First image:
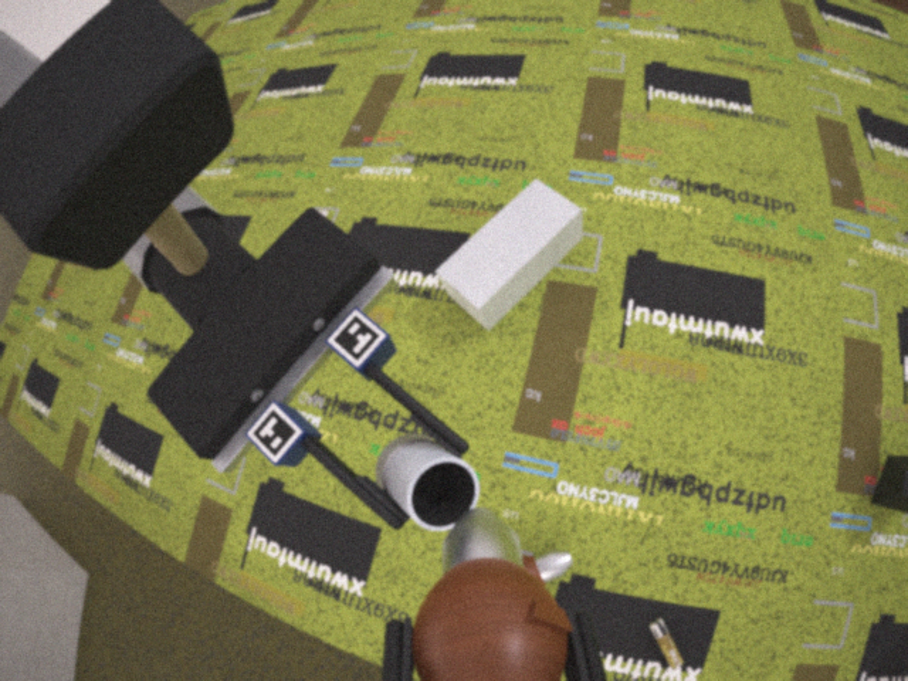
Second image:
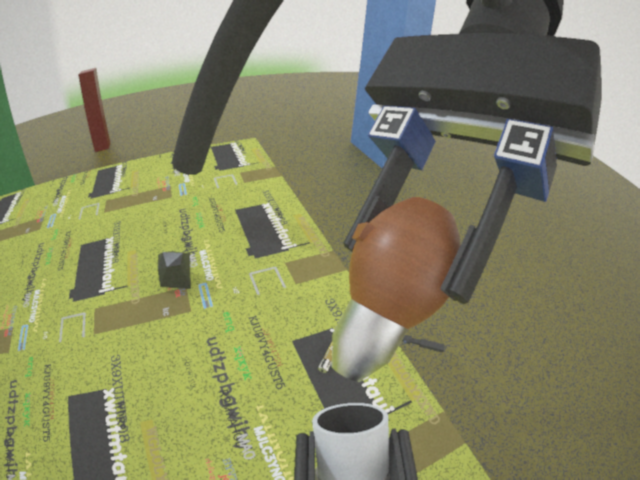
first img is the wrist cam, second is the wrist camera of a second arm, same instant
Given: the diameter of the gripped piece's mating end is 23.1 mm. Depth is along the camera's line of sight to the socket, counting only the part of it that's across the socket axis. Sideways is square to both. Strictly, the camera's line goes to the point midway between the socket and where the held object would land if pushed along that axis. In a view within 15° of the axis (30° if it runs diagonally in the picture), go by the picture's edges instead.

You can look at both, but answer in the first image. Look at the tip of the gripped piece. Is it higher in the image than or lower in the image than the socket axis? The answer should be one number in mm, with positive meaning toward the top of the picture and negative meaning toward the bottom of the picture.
0.0

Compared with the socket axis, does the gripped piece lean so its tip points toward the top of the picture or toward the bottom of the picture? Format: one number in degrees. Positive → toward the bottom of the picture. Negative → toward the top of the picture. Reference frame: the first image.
-33

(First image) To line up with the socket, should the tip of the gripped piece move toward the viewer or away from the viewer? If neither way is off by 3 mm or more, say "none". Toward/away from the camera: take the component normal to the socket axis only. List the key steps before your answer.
The first image: tip at (478, 520), socket at (444, 495)
The second image: tip at (346, 373), socket at (350, 418)
Let g be the gap along the axis, d the offset away from the first image's camera, and s the offset downward in the first image
s ≈ 0.0 mm
In the first image it looks 13.4 mm out along the axis: 0.51 g + 0.86 d = 13.4
In the second image it looks 16.5 mm out along the axis: 0.9 g + 0.44 d + 0.03 s = 16.5
Solving: g = 15.1 mm, d = 6.6 mm
=> Toward

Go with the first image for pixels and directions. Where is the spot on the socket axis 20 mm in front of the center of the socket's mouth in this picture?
(471, 515)

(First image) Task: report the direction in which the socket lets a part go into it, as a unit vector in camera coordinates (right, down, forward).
[-0.42, -0.03, 0.91]

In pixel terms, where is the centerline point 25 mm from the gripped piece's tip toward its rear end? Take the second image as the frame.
(380, 312)

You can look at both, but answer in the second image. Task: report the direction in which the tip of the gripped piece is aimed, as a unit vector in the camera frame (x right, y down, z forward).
[-0.47, 0.88, -0.07]

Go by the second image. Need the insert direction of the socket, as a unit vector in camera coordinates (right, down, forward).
[0.08, 0.99, -0.07]

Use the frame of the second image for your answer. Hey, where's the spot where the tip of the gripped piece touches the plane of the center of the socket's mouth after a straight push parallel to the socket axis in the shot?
(348, 410)

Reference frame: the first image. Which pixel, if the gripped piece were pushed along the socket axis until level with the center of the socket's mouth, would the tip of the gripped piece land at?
(457, 505)
